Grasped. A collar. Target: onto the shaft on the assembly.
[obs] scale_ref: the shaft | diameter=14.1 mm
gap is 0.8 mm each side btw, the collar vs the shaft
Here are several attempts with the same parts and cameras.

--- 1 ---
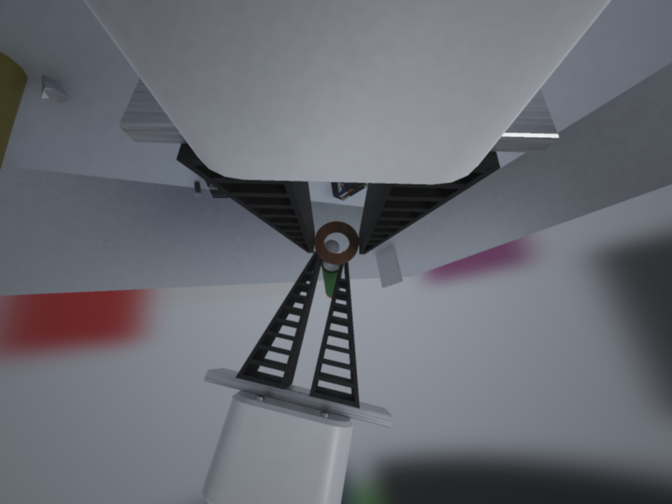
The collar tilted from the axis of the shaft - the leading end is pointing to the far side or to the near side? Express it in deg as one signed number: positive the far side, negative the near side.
0
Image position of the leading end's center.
(336, 244)
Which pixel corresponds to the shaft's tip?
(331, 247)
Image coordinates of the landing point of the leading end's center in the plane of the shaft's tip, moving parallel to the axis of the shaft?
(336, 247)

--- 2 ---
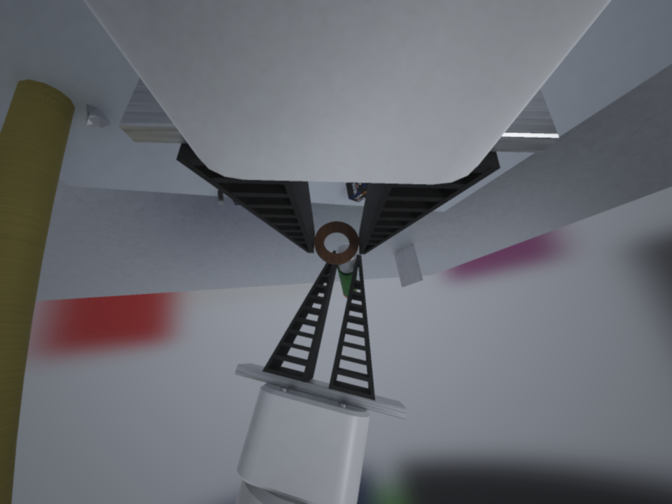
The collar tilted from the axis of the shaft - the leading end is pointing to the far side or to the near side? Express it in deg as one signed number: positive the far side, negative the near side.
1
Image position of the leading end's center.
(336, 244)
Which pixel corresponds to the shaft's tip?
(345, 251)
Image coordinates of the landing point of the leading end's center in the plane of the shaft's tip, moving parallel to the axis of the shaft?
(338, 253)
